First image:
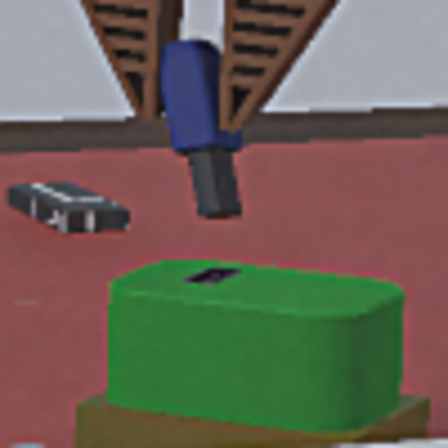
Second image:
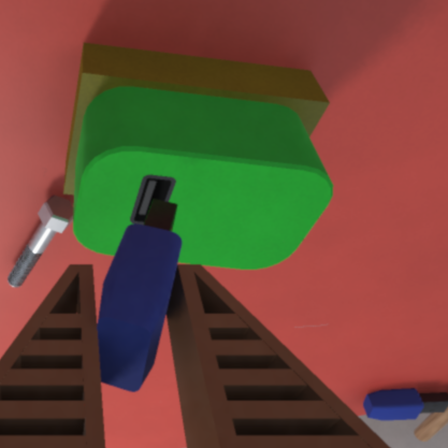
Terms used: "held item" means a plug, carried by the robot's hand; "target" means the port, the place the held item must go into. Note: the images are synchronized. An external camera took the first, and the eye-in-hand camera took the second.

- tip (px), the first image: (221, 216)
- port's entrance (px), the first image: (212, 275)
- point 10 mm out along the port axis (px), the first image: (214, 221)
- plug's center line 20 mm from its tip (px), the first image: (201, 109)
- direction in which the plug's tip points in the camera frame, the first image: [0.18, 0.97, -0.16]
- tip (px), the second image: (160, 228)
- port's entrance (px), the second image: (151, 201)
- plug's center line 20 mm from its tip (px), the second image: (138, 297)
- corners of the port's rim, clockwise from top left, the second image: (147, 177), (172, 180), (156, 223), (133, 220)
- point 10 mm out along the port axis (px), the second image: (156, 238)
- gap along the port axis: 10.3 mm
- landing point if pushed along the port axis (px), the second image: (155, 189)
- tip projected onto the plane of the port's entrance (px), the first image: (219, 272)

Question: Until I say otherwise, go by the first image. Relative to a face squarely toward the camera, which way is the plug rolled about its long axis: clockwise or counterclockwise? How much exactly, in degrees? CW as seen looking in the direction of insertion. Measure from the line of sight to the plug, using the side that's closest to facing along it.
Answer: Unclear from this view: probably between 31° clockwise and 1° counterclockwise. I'd look again from closer, or from another side.

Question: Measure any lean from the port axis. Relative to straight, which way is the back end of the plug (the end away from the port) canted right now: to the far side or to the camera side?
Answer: Far side

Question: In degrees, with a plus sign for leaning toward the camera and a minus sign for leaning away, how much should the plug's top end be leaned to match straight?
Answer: +18°

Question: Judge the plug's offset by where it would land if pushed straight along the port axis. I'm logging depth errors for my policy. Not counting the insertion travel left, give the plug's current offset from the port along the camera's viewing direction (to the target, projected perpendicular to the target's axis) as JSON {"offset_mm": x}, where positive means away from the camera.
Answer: {"offset_mm": 3.0}

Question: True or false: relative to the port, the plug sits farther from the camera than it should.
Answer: True

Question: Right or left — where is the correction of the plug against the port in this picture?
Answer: Left

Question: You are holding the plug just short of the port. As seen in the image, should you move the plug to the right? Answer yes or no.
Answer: No

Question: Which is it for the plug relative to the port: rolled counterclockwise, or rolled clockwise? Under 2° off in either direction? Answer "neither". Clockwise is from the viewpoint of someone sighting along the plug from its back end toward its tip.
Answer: counterclockwise
